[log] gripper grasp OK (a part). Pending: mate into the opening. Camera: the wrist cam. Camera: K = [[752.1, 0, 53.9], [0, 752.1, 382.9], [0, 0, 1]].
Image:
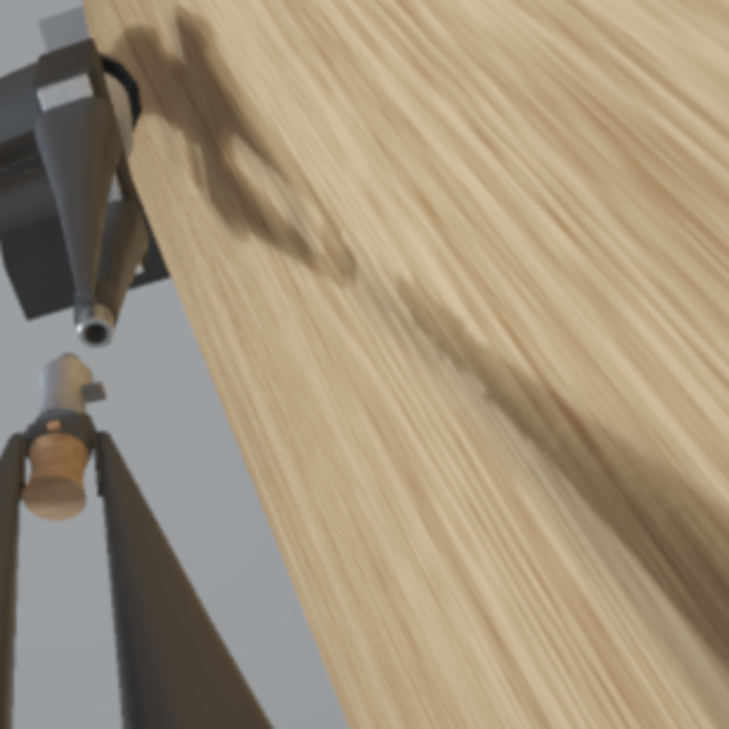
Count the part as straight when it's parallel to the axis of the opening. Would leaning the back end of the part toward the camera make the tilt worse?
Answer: No

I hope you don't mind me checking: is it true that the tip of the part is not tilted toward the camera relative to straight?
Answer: No

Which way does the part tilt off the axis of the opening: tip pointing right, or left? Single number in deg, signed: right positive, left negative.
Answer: 1.9

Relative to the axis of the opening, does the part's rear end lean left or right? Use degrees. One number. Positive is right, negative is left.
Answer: -1.9

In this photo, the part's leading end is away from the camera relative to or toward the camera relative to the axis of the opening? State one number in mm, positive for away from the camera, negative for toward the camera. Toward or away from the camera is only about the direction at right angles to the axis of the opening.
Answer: -7.0

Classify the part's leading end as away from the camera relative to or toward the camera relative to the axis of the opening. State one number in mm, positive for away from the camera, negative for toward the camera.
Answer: -7.0
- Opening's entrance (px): x=95, y=333
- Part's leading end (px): x=68, y=362
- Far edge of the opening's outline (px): x=95, y=344
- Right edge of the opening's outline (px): x=108, y=334
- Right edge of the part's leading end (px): x=81, y=363
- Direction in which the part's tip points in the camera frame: [0.08, -0.60, 0.80]
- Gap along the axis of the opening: 27.2 mm
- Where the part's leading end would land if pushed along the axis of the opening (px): x=70, y=314
